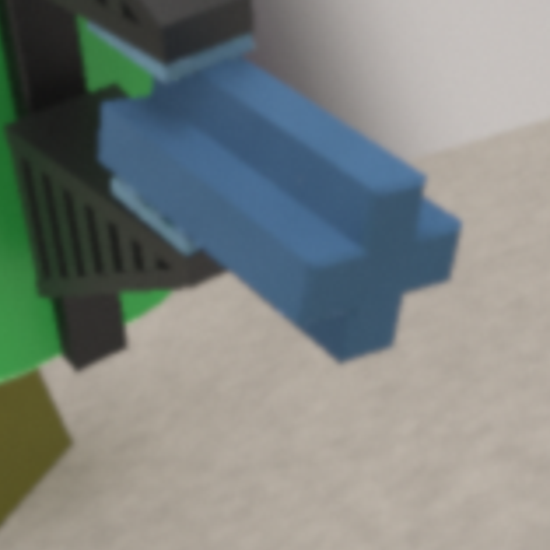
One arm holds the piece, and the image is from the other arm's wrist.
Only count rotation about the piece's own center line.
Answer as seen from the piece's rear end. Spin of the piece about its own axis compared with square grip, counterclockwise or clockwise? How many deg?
counterclockwise, 13 degrees

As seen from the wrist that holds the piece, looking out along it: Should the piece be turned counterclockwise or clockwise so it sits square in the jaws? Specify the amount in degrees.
clockwise, 13 degrees
